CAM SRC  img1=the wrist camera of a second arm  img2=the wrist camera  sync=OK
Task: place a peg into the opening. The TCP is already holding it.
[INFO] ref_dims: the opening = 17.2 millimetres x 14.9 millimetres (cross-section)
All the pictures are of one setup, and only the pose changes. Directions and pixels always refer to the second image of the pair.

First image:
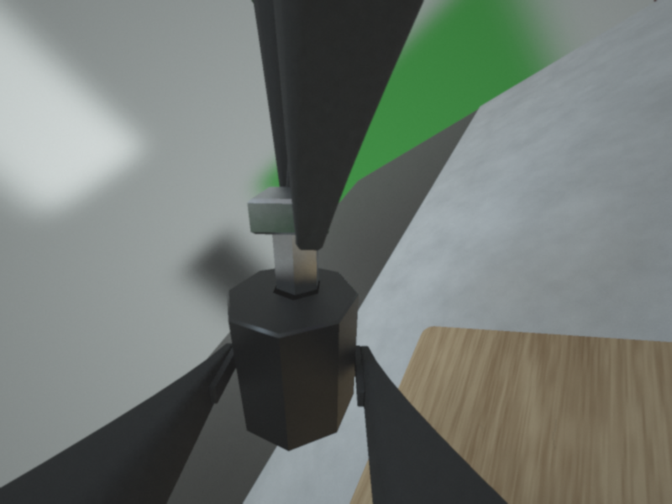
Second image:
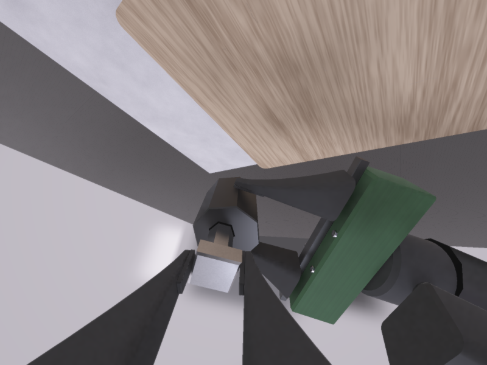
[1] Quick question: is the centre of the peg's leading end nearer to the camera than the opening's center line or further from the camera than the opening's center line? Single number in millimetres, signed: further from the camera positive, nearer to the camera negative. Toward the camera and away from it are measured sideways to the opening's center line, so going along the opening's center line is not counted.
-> -0.4

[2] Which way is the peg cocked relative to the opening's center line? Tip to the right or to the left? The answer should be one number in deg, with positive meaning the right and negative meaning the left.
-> 0

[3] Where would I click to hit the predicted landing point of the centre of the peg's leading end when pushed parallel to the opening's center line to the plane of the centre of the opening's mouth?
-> [221, 232]

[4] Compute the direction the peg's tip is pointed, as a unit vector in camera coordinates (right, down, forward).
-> [0.03, -0.40, 0.91]

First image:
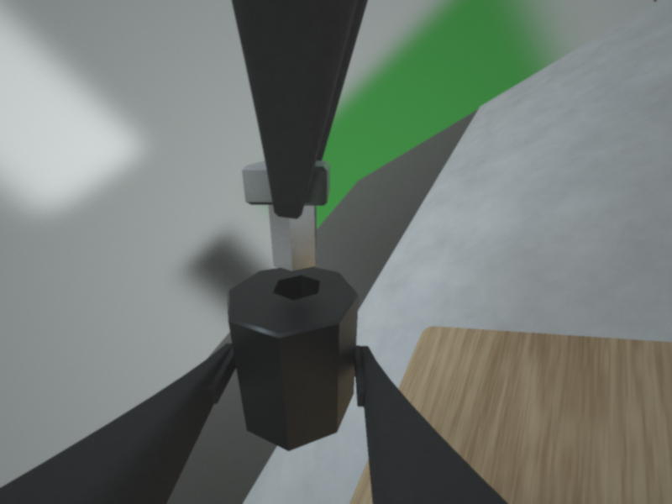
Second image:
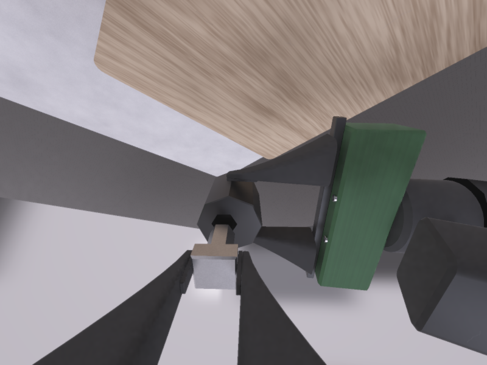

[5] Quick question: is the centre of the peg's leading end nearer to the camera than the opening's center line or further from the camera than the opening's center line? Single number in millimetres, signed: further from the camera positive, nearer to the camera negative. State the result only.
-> 0.0

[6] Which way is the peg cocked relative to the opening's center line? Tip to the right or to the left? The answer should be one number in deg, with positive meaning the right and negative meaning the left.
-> 0

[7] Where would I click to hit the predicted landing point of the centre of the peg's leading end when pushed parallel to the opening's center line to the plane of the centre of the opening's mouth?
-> [224, 224]

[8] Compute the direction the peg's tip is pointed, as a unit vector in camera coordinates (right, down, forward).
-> [0.02, -0.40, 0.91]

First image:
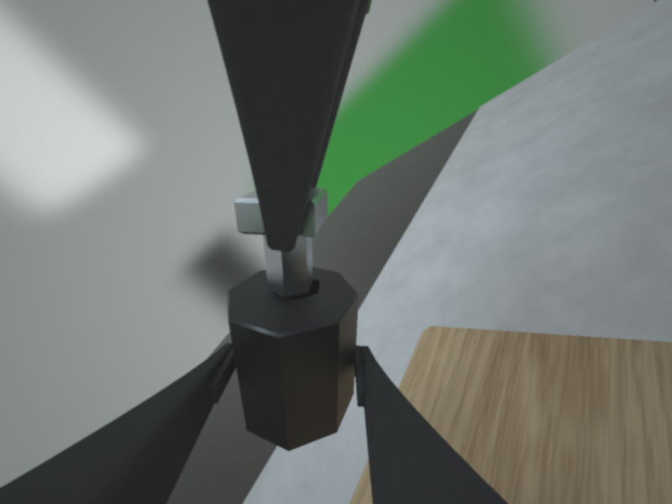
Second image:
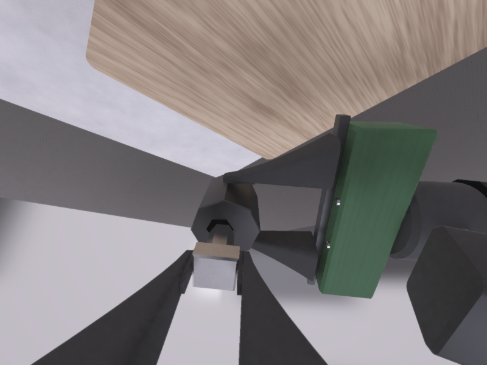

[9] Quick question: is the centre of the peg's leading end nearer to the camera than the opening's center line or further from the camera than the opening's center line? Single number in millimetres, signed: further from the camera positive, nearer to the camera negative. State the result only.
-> +1.5

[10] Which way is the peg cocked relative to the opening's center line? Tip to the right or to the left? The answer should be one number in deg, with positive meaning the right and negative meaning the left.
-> 0

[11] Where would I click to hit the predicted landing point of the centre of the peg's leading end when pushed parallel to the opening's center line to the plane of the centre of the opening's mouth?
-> [222, 231]

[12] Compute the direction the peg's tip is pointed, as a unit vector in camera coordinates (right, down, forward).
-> [0.02, -0.40, 0.91]

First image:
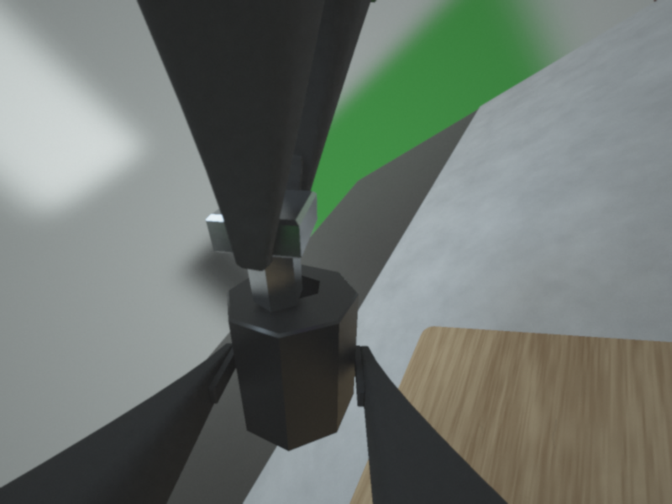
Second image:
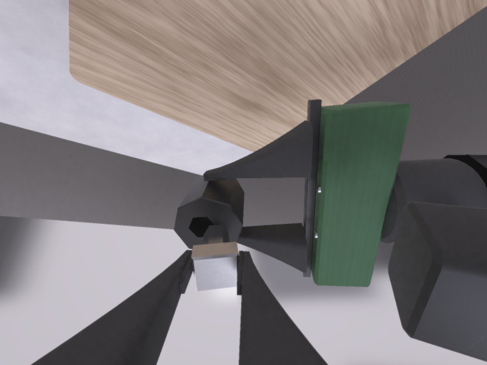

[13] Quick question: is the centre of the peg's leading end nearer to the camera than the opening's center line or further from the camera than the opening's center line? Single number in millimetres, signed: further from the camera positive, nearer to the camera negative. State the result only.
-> +0.9

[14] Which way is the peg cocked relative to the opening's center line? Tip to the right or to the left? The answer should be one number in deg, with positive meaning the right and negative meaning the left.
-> -8

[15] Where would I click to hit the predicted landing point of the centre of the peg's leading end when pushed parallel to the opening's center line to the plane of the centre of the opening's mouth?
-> [216, 232]

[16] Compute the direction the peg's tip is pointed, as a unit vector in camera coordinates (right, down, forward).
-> [-0.13, -0.38, 0.91]
